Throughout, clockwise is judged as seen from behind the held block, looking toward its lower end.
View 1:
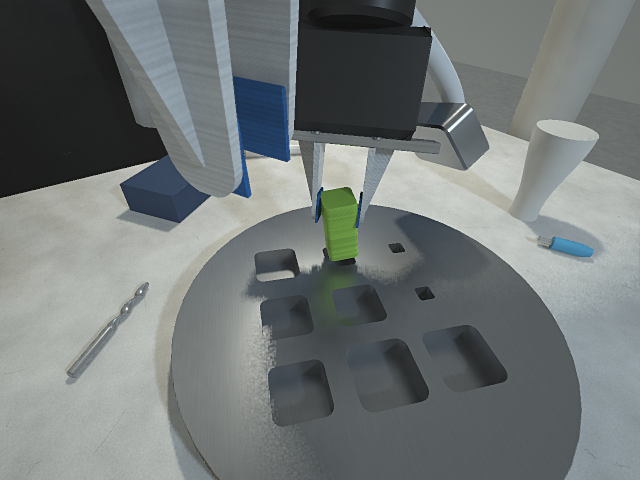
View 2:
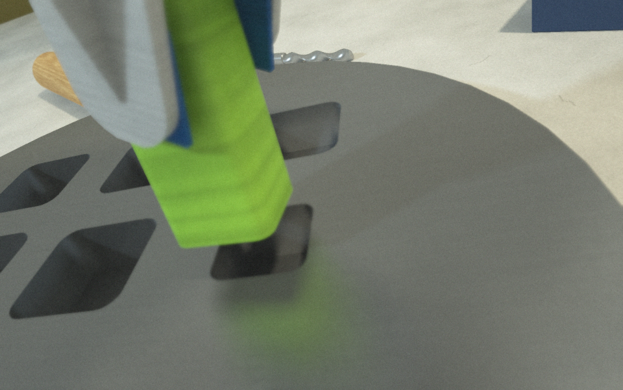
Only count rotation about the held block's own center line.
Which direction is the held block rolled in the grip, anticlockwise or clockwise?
Anticlockwise

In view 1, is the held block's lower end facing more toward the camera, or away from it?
Away

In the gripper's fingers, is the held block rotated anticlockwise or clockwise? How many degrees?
Anticlockwise, 19°
